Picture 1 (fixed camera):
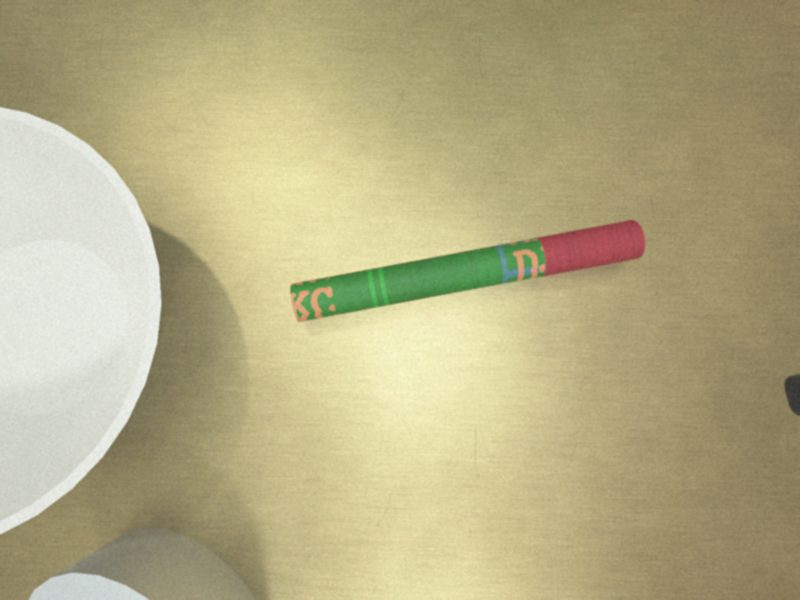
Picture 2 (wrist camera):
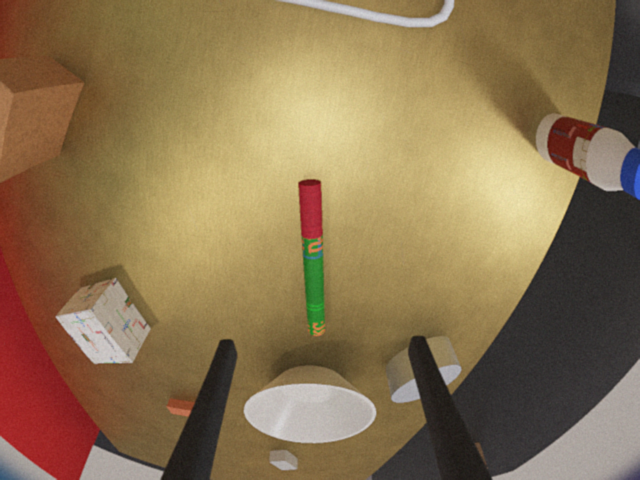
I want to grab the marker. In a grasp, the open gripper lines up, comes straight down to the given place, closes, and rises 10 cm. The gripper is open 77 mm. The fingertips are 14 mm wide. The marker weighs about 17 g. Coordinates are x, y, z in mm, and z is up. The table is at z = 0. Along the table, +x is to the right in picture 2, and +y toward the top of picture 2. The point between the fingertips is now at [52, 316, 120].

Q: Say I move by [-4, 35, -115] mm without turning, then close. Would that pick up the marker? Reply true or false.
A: true
